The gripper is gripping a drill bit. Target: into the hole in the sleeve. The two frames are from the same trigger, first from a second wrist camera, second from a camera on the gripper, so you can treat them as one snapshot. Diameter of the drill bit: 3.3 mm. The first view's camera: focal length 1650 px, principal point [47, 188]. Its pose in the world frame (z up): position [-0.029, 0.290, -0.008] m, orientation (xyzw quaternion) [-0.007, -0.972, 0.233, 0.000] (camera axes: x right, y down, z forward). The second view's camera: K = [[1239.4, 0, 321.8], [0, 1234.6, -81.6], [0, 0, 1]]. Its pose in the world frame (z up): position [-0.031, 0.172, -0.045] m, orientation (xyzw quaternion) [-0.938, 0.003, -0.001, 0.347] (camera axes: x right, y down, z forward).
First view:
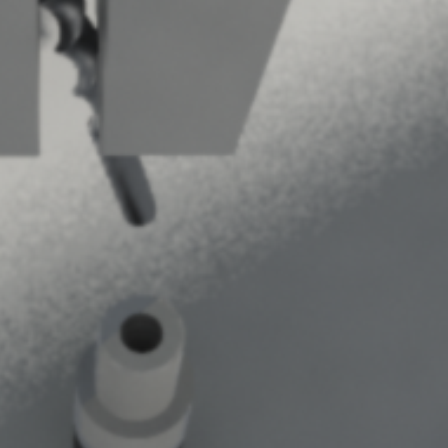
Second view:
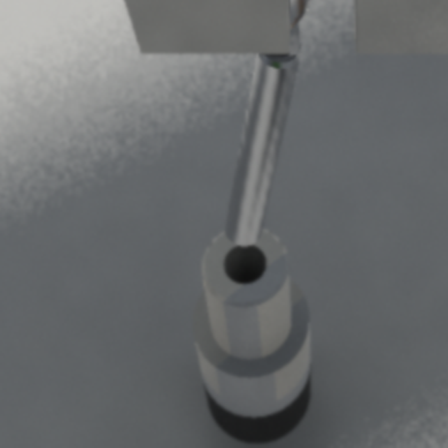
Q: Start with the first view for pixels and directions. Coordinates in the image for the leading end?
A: [139, 210]
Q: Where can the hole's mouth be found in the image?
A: [141, 333]
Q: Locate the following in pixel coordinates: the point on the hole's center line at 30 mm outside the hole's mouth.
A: [158, 201]
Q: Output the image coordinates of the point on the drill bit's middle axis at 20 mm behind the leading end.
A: [113, 139]
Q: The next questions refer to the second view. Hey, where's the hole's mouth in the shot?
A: [245, 263]
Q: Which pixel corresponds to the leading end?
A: [242, 232]
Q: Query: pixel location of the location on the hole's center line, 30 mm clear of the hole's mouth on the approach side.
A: [228, 107]
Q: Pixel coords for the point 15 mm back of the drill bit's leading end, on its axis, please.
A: [264, 123]
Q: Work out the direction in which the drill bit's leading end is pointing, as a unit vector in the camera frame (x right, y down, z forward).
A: [-0.16, 0.75, 0.64]
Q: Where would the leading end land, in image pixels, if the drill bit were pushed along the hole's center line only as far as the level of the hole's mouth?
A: [251, 312]
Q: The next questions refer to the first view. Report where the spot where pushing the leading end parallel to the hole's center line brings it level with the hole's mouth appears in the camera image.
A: [131, 286]
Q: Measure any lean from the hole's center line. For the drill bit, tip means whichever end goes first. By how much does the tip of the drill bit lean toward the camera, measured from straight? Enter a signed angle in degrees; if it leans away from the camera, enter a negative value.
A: -10°
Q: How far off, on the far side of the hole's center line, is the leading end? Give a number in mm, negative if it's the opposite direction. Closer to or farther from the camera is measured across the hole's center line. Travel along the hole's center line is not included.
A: 5
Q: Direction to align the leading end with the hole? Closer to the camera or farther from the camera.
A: closer
